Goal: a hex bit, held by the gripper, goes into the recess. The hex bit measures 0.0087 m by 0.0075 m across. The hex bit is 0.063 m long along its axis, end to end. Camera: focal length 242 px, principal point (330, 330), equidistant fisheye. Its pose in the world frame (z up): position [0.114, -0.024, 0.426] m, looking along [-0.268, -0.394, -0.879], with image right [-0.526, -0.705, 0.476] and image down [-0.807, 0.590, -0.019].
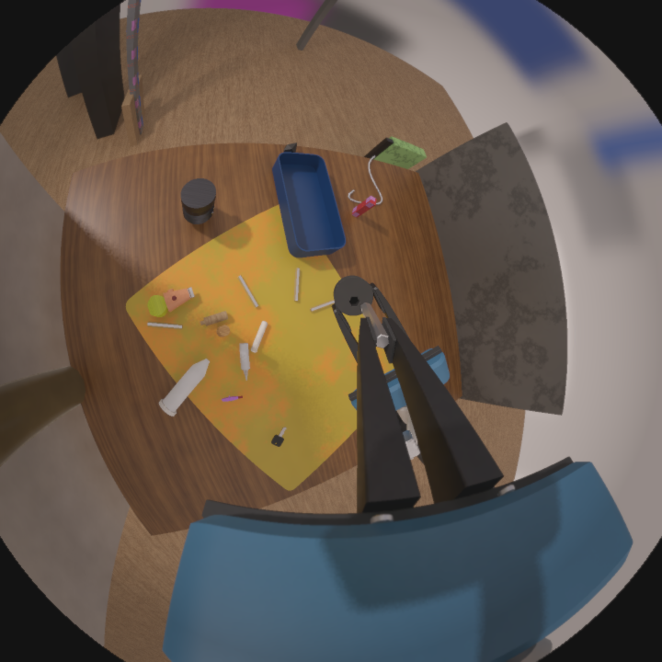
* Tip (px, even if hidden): (365, 307)
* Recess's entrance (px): (354, 301)
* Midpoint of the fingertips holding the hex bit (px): (374, 327)
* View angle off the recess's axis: 13°
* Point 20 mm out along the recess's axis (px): (357, 306)
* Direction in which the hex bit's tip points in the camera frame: [-0.01, -0.38, 0.92]
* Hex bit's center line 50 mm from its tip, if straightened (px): (379, 325)
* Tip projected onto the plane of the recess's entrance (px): (361, 301)

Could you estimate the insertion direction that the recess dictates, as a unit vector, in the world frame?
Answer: [0.00, -0.54, -0.84]

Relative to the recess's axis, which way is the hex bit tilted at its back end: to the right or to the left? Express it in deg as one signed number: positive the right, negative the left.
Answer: 0

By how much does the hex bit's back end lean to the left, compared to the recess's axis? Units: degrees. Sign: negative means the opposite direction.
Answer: 0

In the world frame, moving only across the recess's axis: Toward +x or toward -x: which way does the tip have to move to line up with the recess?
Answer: +x

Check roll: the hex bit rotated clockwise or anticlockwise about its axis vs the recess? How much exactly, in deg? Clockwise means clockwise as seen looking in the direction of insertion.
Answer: Clockwise, 16°

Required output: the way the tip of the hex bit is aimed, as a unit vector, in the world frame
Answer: [0.06, -0.58, -0.81]

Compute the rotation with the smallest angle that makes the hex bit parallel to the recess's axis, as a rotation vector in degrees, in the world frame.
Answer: [3, 3, -2]

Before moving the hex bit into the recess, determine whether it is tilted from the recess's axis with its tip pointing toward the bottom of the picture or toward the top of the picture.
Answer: Up

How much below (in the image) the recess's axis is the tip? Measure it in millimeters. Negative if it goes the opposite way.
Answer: 0
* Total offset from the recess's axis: 6 mm
